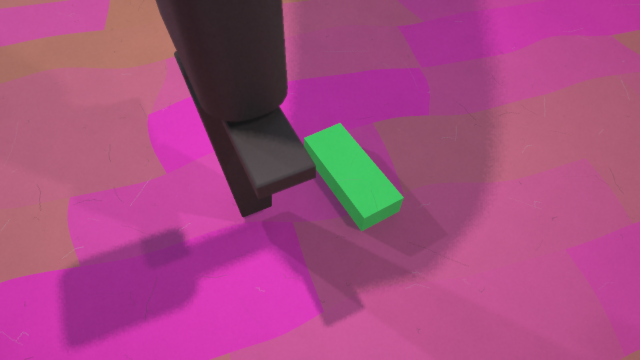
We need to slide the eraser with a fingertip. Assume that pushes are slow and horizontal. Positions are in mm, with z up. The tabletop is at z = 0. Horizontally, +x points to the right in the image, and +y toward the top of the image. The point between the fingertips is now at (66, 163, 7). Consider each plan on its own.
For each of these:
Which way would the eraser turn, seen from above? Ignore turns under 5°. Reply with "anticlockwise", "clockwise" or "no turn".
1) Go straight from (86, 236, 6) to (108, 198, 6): no turn
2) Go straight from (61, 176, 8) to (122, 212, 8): clockwise
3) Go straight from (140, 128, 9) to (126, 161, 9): no turn
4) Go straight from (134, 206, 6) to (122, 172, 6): clockwise
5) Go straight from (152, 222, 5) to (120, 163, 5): clockwise
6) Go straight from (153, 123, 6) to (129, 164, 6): no turn
